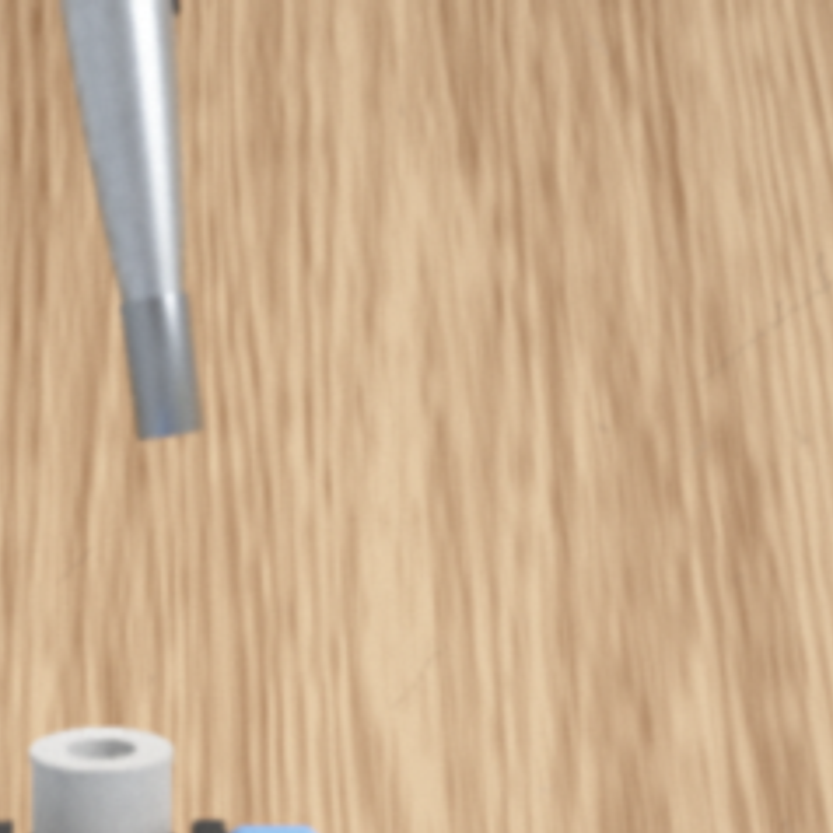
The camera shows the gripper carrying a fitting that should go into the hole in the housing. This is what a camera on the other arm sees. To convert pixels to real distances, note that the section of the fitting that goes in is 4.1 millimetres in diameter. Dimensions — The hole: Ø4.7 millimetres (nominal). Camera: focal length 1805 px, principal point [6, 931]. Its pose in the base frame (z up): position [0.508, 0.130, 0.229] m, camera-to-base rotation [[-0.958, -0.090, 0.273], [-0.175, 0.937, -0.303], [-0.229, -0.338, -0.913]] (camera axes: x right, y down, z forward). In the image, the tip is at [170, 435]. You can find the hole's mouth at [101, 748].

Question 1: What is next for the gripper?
Tilt the fitting's back end 8 deg to the right and 6 deg toward the viewer, pivoting on its tip. Shift the fitting 4.3 mm to the left and 3.0 mm away from the viewer. Then slide it straight in.

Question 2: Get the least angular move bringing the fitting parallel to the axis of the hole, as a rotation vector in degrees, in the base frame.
[-4, -6, -7]

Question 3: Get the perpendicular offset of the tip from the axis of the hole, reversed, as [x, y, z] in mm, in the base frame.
[4.8, -1.3, -1.5]

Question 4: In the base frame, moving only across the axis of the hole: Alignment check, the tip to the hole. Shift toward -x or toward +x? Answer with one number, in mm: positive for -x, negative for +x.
-4.8

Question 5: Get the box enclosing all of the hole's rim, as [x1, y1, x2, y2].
[65, 738, 137, 759]

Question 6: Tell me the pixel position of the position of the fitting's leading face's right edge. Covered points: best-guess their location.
[205, 429]

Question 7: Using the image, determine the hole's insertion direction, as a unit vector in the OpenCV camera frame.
[0.03, 0.92, 0.39]

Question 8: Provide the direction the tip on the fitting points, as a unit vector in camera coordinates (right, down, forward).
[0.16, 0.95, 0.28]

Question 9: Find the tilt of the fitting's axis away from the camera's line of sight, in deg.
88 deg

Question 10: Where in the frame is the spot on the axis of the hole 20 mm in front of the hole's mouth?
[99, 433]

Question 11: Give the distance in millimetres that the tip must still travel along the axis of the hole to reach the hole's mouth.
20.2 mm

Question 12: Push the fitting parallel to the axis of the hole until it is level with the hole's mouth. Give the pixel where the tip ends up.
[167, 762]

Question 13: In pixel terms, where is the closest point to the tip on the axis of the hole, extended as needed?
[99, 429]
